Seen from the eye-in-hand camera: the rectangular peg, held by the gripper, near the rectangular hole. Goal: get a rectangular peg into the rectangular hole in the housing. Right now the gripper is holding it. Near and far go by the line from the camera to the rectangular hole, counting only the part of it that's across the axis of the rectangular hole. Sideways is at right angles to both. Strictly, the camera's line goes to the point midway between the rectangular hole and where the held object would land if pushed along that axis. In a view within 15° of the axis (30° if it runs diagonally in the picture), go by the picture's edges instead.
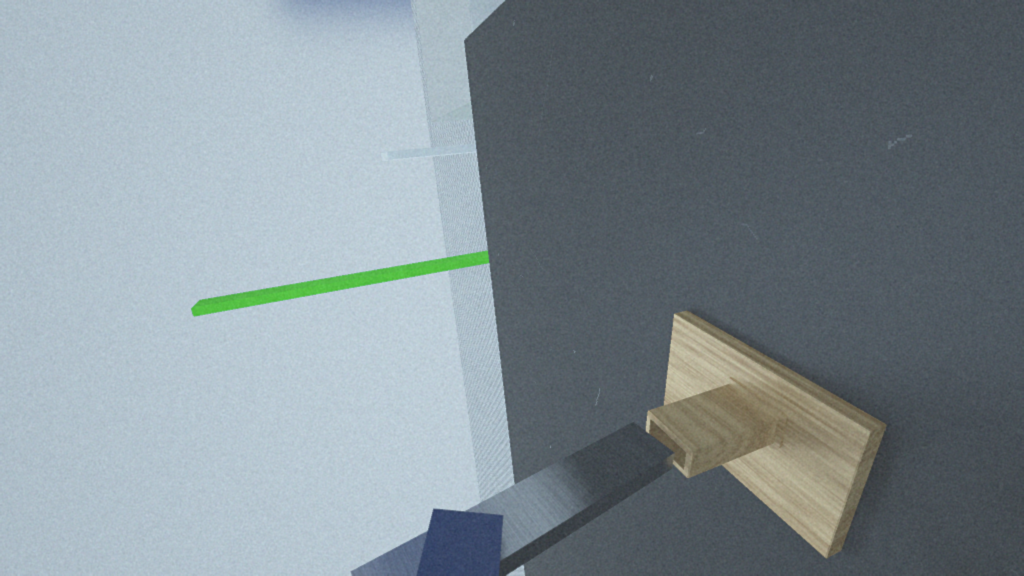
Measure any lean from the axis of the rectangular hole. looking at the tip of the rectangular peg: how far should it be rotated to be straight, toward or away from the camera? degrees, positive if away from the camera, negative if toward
-9°
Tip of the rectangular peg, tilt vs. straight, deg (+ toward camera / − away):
-9°
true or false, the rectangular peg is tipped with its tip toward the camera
false
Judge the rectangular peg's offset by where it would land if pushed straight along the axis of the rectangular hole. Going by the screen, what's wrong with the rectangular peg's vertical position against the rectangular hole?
It's high
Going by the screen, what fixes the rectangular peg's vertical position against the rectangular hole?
Bring it lower
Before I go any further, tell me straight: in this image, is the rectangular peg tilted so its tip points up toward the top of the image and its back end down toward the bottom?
Yes
